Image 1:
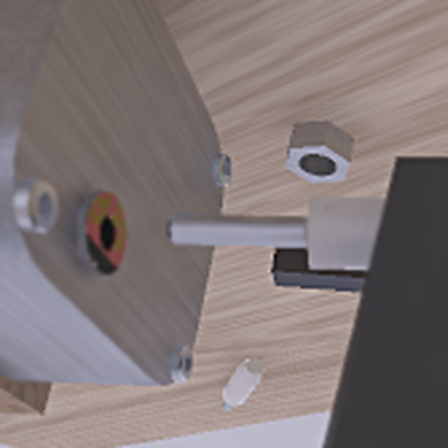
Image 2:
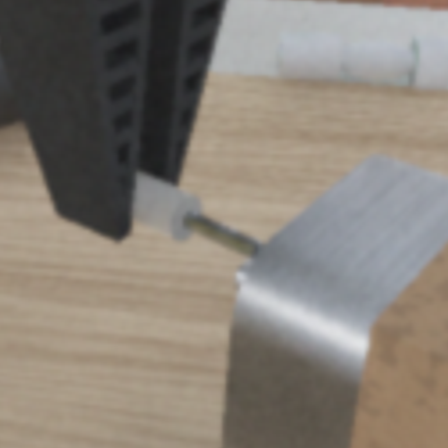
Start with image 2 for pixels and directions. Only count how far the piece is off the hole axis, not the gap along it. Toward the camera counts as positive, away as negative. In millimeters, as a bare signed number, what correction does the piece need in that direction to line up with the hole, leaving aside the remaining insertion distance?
3.6
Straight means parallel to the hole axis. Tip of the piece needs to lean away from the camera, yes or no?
Yes
